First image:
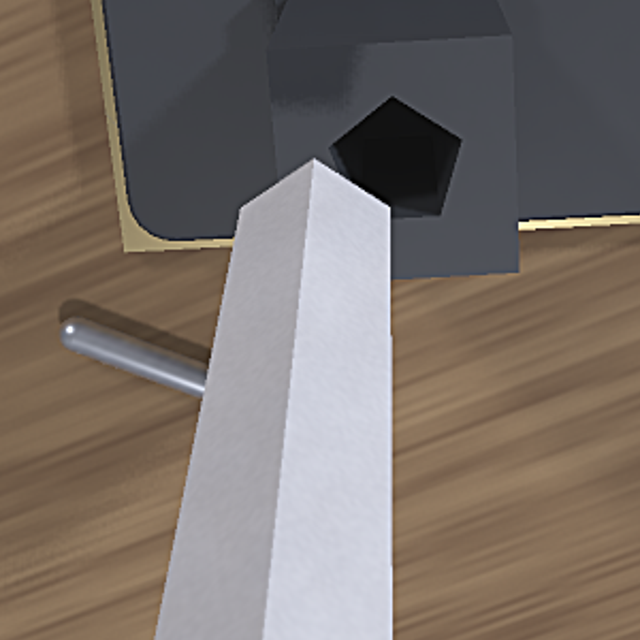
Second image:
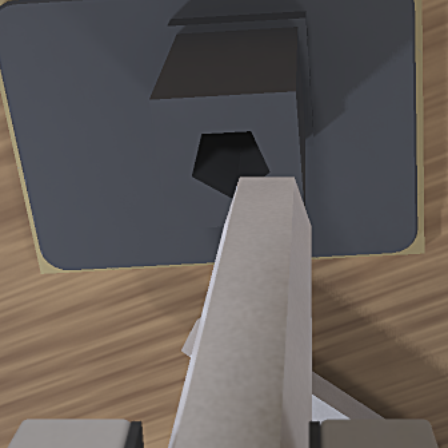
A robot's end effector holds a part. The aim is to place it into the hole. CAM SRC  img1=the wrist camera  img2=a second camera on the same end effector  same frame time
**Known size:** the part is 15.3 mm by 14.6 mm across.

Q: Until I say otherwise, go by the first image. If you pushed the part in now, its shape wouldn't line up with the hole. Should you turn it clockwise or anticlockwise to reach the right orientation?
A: Turn it anticlockwise.
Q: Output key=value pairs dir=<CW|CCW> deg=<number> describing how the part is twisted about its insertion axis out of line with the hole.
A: dir=CW deg=4
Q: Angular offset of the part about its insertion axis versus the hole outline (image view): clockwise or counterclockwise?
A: clockwise
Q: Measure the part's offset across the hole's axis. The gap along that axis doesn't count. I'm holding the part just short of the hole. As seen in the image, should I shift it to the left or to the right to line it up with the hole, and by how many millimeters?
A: To the right, 8 mm
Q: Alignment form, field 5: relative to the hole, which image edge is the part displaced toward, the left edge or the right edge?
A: Left edge
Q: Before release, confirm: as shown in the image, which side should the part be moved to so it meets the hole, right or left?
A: Right
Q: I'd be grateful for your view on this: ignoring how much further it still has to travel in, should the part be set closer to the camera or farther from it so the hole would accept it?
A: closer
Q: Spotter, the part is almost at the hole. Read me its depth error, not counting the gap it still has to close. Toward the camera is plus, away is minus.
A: -2 mm
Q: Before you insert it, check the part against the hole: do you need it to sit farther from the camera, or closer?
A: Closer
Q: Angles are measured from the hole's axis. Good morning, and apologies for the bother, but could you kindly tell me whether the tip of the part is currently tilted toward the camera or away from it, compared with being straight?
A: Toward
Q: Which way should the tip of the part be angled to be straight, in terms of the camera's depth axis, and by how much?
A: Away from the camera, 10°
